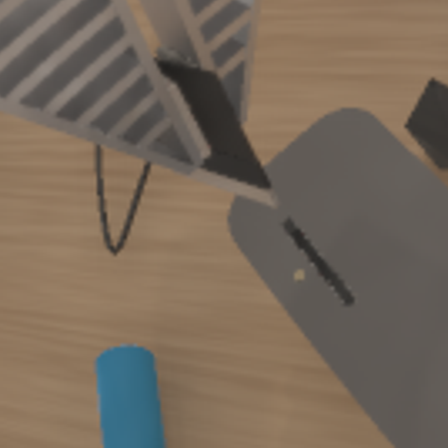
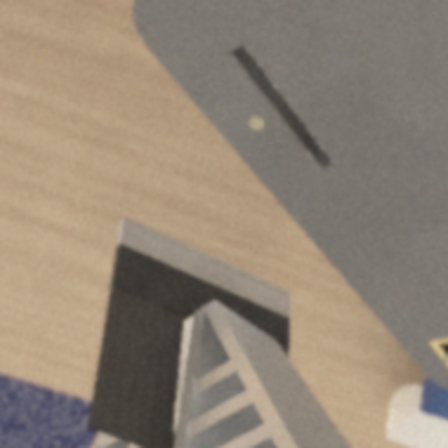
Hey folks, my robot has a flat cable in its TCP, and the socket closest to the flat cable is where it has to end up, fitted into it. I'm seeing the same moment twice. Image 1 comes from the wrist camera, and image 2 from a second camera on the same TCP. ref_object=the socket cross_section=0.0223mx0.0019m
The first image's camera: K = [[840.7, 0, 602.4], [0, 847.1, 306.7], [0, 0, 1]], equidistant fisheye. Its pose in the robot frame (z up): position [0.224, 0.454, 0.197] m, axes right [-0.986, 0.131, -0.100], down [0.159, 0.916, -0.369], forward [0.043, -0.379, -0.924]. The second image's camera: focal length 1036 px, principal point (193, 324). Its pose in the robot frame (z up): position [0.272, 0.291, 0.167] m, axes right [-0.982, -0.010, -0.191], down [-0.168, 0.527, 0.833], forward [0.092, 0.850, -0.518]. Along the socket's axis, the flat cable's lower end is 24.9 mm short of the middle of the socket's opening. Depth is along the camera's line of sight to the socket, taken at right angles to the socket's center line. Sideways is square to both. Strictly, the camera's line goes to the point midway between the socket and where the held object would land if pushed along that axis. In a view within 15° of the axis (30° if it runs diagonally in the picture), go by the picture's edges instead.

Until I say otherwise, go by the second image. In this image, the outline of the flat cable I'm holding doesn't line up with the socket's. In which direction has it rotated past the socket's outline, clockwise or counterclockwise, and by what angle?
Counterclockwise, 26°.

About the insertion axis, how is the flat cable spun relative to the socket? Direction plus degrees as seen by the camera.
CCW 26°
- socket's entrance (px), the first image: (316, 260)
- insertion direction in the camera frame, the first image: [0.10, 0.37, 0.92]
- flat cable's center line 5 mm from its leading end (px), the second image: (204, 290)

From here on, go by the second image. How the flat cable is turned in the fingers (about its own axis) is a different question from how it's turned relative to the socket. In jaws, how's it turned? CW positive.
-13°

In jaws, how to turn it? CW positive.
+13°
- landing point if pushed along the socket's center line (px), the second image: (244, 96)
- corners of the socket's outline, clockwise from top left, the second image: (229, 53), (243, 47), (334, 166), (321, 170)

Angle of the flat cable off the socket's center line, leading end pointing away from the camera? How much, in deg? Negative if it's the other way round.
8

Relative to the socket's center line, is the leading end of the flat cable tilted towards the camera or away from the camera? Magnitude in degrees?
away, 8 degrees

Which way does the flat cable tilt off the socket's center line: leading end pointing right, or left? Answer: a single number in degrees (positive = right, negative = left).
-6

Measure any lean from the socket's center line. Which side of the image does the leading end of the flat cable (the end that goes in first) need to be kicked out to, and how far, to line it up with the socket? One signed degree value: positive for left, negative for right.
-6°
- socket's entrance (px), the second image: (284, 112)
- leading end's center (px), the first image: (224, 187)
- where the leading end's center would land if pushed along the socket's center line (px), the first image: (291, 256)

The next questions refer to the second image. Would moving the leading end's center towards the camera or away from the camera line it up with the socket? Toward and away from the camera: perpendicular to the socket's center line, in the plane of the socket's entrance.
away

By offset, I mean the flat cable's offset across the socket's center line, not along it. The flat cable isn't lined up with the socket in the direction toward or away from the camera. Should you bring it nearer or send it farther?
Farther
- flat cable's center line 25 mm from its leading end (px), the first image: (162, 70)
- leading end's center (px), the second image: (207, 257)
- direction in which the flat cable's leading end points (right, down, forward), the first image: [0.00, 0.51, 0.86]
